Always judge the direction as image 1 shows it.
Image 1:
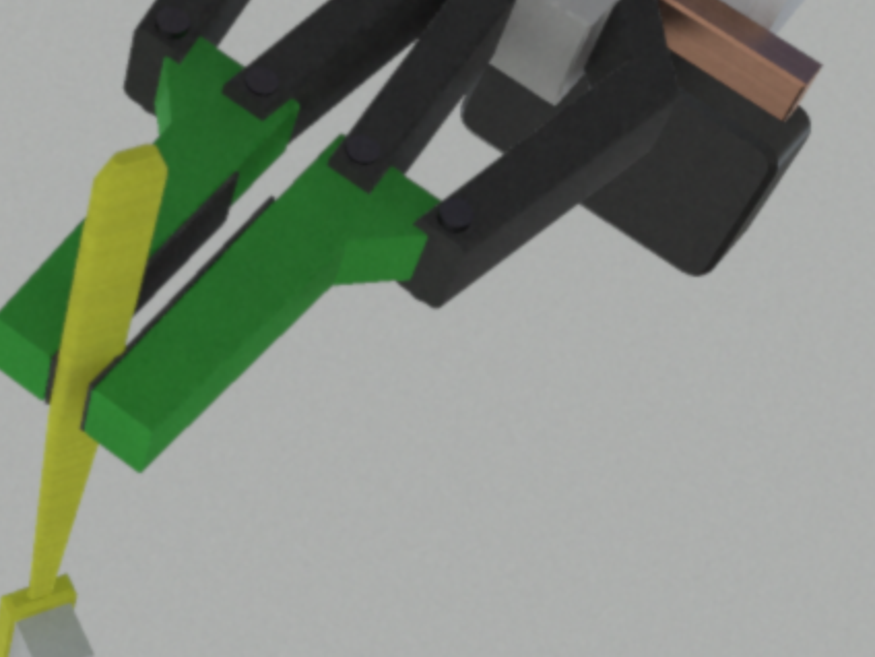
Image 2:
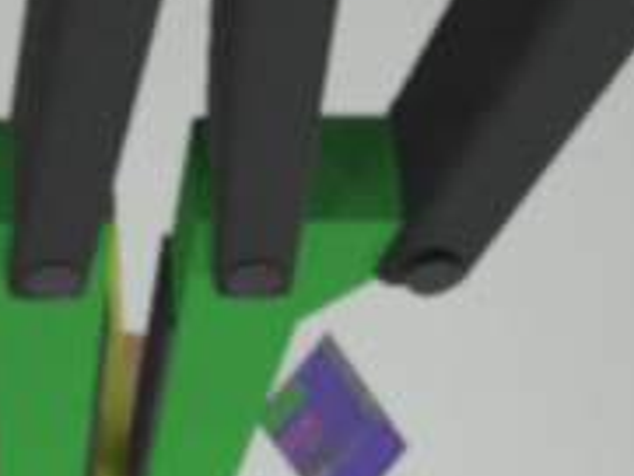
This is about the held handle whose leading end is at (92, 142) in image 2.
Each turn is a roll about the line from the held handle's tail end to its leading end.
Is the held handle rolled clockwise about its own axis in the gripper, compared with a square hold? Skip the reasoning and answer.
yes

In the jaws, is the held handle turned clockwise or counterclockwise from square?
clockwise

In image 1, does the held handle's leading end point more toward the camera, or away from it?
toward
